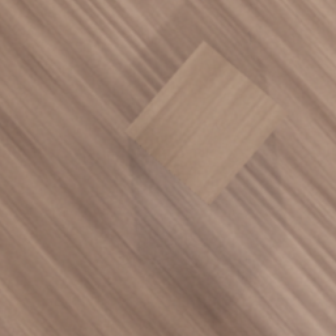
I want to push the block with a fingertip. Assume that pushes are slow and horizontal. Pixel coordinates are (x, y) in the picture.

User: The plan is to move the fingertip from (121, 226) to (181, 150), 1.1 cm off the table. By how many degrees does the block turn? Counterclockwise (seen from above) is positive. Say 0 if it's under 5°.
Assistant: 0
